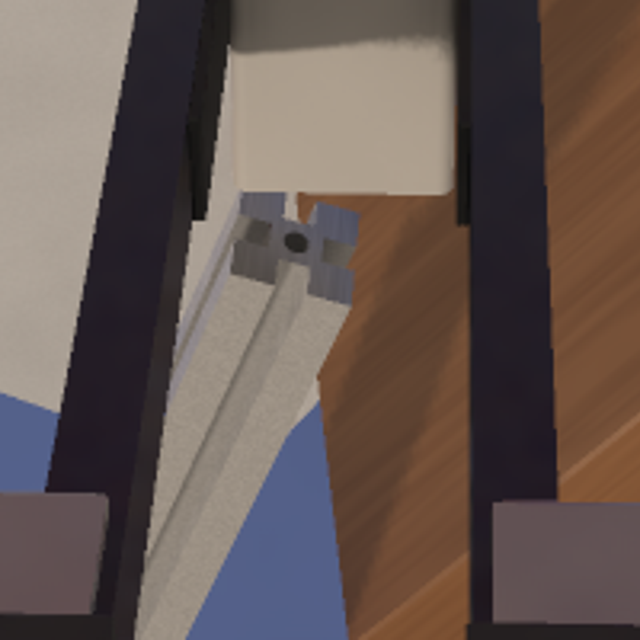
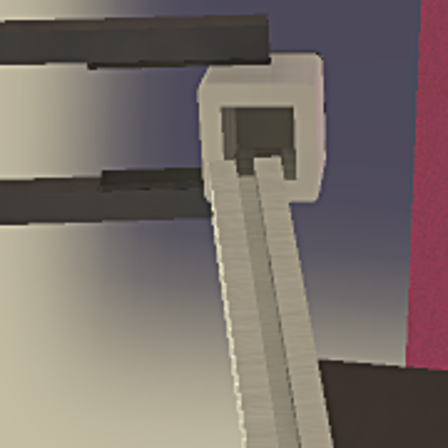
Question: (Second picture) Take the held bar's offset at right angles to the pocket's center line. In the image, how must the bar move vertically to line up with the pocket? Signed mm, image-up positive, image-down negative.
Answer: +4.0 mm

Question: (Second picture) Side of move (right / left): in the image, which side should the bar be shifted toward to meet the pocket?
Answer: Right

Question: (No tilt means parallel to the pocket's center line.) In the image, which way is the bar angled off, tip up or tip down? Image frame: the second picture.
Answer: Tip up

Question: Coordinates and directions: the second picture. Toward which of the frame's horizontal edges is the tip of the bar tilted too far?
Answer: Toward the top edge

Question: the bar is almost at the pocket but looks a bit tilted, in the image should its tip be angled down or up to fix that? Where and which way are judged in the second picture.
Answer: its tip should be angled down.

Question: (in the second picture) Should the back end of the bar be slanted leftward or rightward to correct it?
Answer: It should be slanted leftward.
